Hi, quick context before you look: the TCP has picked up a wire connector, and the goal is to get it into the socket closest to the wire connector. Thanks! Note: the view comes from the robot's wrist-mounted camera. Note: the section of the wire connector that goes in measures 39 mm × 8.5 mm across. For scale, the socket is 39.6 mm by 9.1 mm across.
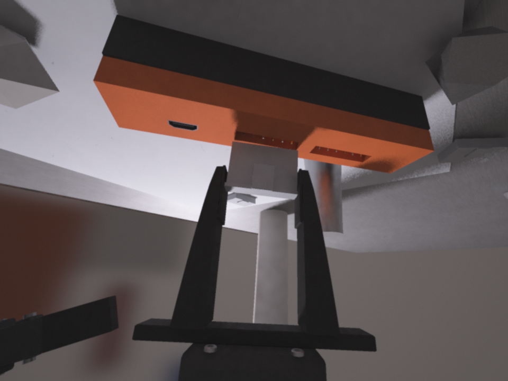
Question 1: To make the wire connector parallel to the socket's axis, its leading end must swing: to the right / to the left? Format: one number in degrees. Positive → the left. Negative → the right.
2.2

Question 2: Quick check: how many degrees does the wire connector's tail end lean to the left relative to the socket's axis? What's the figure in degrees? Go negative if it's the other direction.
2.2

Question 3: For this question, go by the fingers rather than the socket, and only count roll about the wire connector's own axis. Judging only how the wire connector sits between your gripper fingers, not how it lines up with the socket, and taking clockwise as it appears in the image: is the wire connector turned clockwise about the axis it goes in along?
Yes

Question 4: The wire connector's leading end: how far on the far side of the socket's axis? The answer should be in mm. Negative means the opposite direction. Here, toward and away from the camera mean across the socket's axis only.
2.7

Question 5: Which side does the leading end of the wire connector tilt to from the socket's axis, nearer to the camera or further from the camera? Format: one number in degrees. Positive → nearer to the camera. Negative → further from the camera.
-0.5

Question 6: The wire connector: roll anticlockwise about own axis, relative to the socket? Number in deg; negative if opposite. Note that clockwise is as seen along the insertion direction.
7.4

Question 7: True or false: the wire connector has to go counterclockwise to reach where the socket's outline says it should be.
False.

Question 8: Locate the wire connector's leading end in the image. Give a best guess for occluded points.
x=264, y=149

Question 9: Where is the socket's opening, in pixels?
x=268, y=141

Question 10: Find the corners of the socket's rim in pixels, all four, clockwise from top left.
x=236, y=130, x=302, y=143, x=296, y=150, x=234, y=139

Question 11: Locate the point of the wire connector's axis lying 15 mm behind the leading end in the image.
x=262, y=171

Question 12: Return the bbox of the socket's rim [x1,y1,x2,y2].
[234, 130, 302, 150]

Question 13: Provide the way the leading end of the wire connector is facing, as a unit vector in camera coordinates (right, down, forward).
[0.08, -0.93, 0.35]

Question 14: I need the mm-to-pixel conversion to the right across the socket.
1.7

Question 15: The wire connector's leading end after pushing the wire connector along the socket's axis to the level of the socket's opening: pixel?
x=265, y=143

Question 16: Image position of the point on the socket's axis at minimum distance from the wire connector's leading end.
x=267, y=147

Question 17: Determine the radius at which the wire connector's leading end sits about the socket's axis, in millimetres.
3.3 mm

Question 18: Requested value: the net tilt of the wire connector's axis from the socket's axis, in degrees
2.3 degrees
